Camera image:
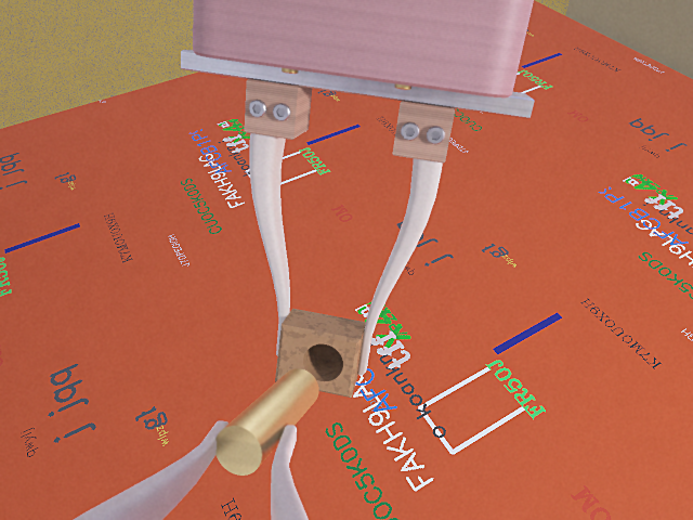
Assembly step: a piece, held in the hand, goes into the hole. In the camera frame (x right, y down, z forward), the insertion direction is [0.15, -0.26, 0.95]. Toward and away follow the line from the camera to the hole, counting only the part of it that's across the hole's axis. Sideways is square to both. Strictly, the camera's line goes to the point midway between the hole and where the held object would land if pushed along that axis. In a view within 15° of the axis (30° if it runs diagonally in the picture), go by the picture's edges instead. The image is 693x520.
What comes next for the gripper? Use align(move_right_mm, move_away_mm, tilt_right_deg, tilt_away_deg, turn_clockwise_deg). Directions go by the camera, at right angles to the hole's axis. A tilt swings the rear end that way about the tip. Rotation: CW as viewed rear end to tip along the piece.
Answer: align(3.8, -2.1, 10, 3, 0)

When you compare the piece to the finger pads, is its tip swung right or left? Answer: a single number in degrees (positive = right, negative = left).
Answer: 14
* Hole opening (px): (323, 362)
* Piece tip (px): (299, 388)
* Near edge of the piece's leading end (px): (307, 371)
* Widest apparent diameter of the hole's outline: 41 px
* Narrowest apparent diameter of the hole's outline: 36 px
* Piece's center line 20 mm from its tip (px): (276, 411)
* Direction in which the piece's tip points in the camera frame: [0.28, -0.14, 0.95]
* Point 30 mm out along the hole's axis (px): (305, 403)

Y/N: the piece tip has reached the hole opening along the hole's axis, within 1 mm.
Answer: No
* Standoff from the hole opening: 20 mm
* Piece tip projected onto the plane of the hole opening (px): (311, 363)
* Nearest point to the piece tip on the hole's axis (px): (312, 387)
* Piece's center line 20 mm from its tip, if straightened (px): (284, 419)
